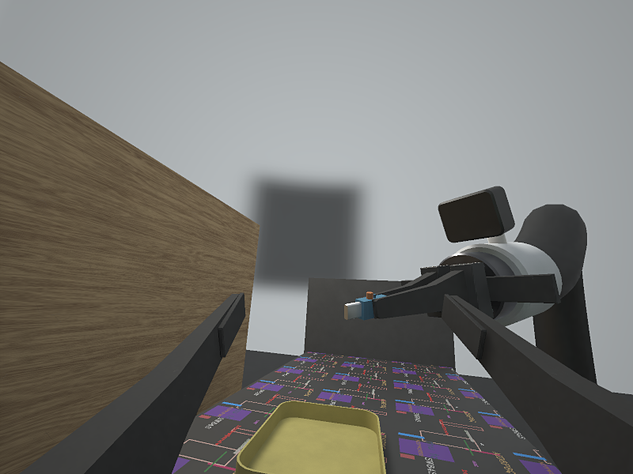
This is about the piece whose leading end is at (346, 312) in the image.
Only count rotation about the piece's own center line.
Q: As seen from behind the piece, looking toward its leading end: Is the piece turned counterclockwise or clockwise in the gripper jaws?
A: counterclockwise
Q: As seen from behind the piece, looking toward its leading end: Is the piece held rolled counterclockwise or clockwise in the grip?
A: counterclockwise
